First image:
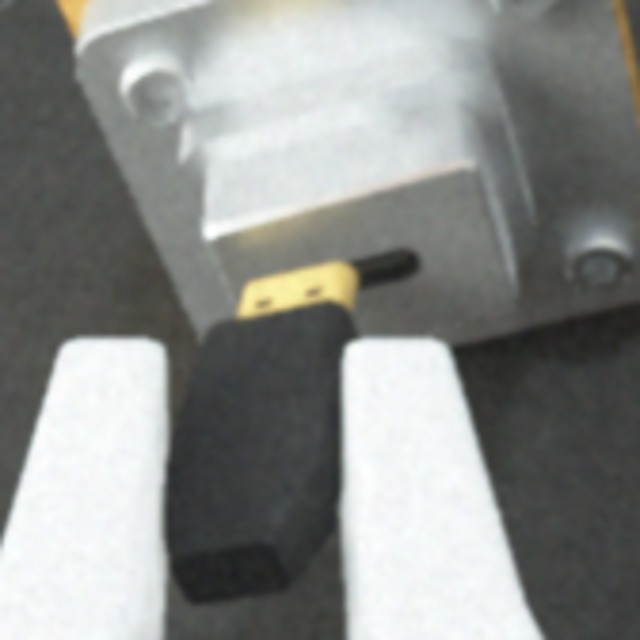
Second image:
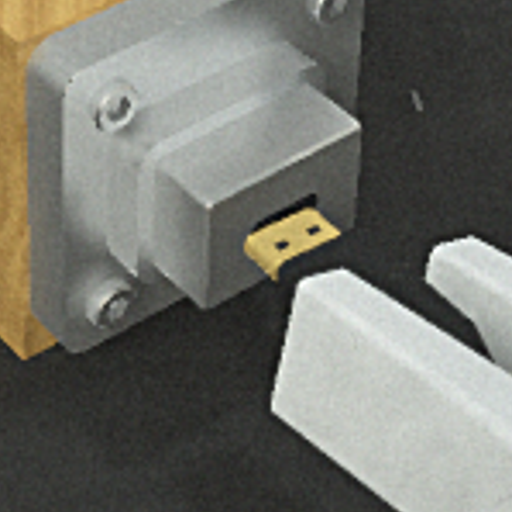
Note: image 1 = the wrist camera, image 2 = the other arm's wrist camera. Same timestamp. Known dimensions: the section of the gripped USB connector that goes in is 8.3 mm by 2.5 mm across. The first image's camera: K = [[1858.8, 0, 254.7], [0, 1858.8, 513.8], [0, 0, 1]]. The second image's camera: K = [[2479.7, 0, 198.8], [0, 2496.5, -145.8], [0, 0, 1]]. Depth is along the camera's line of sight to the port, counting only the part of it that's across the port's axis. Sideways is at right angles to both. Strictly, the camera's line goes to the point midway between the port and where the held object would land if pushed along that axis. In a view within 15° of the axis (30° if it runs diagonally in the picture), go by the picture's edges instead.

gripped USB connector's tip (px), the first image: (301, 285)
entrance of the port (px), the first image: (363, 274)
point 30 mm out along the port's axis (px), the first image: (377, 581)
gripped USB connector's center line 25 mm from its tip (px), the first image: (243, 519)
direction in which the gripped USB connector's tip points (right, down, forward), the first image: [0.16, -0.65, 0.74]
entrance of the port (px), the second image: (284, 218)
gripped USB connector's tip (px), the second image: (279, 230)
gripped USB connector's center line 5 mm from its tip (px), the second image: (308, 257)
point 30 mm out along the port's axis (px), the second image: (500, 400)
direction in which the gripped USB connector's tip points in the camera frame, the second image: [-0.53, -0.39, 0.75]
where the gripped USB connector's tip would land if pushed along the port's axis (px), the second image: (256, 210)
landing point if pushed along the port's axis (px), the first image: (301, 255)
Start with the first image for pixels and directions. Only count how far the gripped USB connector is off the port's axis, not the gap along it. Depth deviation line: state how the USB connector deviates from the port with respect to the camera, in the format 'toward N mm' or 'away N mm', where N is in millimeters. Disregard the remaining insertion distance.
toward 1.9 mm
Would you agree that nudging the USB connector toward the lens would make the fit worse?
Yes
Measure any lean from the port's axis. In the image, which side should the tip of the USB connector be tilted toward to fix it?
Left
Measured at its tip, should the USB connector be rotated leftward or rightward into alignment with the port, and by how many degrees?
Leftward, 8°
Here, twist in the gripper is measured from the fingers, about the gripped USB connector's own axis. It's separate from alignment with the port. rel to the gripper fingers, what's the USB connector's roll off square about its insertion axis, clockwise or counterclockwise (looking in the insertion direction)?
counterclockwise
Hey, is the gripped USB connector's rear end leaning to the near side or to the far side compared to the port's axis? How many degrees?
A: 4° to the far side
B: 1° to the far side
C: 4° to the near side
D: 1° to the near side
C
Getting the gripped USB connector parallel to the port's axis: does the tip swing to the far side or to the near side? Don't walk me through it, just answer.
near side
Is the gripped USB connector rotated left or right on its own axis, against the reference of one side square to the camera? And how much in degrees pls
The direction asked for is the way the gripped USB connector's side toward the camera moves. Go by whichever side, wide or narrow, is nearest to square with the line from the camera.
left, 32°
